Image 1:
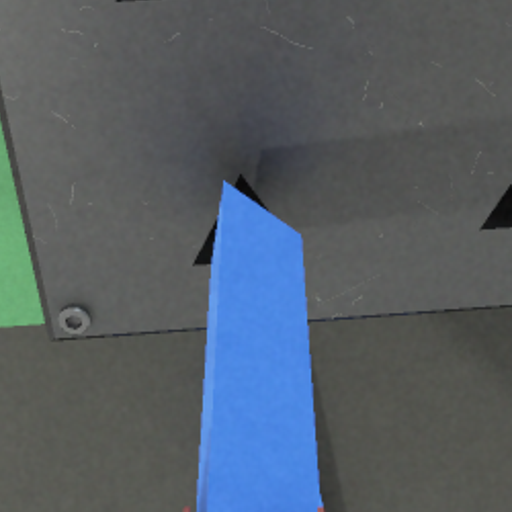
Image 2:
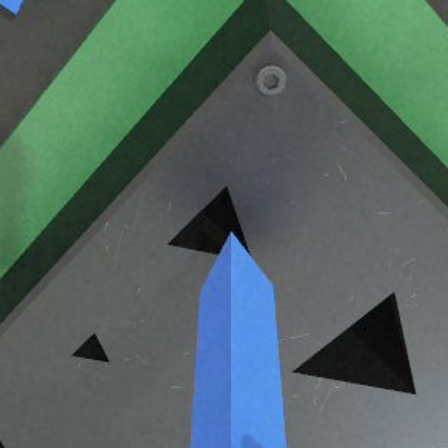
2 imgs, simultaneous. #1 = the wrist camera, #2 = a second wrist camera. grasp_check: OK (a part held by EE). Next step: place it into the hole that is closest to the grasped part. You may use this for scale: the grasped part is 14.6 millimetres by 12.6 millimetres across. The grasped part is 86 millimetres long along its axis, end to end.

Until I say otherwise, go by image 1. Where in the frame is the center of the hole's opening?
(245, 233)

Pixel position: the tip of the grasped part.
(245, 227)

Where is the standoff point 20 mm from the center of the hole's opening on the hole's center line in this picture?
(249, 301)

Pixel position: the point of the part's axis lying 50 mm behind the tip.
(242, 458)

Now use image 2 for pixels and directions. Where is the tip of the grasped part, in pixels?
(234, 270)

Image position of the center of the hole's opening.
(215, 231)

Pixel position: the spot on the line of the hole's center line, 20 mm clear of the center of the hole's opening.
(213, 286)

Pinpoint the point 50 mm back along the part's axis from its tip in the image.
(235, 442)

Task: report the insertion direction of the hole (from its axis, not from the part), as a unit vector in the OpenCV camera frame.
[0.00, -0.64, 0.77]

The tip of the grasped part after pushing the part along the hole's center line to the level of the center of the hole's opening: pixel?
(234, 248)

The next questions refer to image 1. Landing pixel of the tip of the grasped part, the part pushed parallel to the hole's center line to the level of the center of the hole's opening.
(244, 202)

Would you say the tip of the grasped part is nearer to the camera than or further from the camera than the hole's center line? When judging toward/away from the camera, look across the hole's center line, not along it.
nearer

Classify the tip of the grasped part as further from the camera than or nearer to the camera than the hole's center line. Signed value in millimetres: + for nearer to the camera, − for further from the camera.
5.5

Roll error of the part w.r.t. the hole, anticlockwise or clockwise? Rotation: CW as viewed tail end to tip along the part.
anticlockwise

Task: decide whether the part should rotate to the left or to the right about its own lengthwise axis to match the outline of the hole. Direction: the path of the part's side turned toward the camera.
right

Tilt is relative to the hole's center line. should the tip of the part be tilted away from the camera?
yes

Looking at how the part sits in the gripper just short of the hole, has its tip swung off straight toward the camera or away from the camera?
Its tip has swung 2° toward the camera.

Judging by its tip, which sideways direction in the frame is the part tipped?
Right

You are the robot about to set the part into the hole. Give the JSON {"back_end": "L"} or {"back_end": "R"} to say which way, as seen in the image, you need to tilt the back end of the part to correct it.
{"back_end": "R"}
